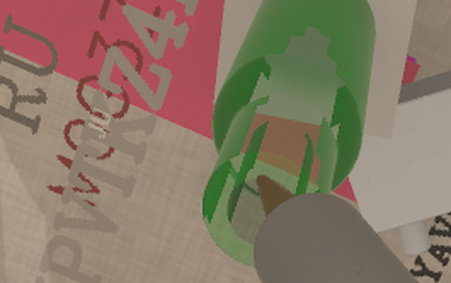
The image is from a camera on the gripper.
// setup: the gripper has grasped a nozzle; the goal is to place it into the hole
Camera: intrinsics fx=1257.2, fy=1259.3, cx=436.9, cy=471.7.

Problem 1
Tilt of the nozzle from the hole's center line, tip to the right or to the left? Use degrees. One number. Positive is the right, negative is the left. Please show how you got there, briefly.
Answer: Tip at (262, 180)
30 mm back along its center line: (321, 263)
If it were straight, that would be at (233, 273)
The difference has a component of 81.7 px to the right
At about 8.9 px/mm, that's 81.7 / 8.9 = 9.2 mm
Its rear end leans asin(9.2 / 30) = 18° that way, so its tip points to the left
Answer: -18
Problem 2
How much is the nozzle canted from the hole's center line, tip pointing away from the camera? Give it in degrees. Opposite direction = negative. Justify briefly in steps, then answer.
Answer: Tip at (262, 180)
30 mm back along its center line: (321, 263)
If it were straight, that would be at (233, 273)
The difference has a component of 30.9 px nearer to the camera
At about 8.03 px/mm, that's 30.9 / 8.03 = 3.8 mm
Its rear end leans asin(3.8 / 30) = 7° that way, so its tip points further from the camera
Answer: 7
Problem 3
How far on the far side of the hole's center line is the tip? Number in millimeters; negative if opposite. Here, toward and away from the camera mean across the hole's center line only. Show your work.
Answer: Tip at (262, 180), hole at (263, 212)
Gap along the axis ≈ 0.8 mm
Pushed straight in, it lands at (262, 178)
Its miss has a component of 32.6 px nearer to the camera
Scale that way ≈ 6.97 px/mm
Offset = 32.6 / 6.97 = 4.7 mm
Answer: -4.7
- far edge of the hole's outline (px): (253, 245)
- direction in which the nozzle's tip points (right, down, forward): [-0.34, -0.50, 0.80]
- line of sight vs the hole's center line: 23 deg
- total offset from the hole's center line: 4.9 mm
